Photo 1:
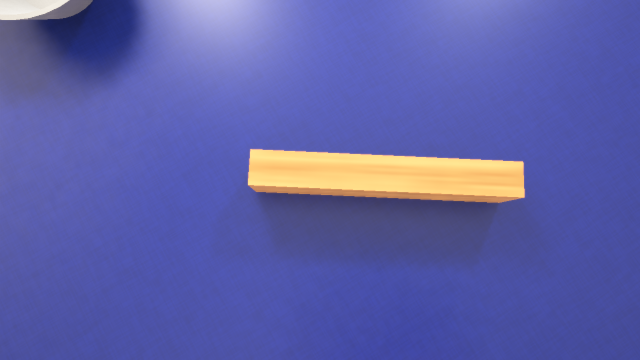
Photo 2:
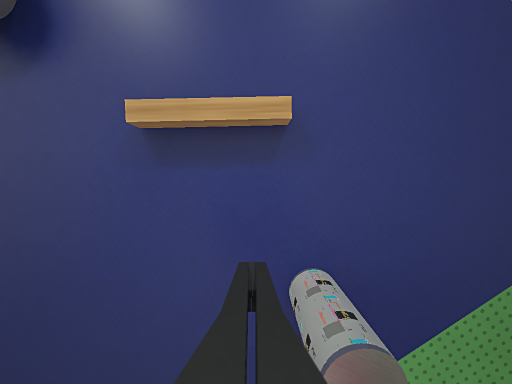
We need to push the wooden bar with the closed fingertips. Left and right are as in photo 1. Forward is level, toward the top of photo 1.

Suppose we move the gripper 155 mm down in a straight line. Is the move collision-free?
Yes
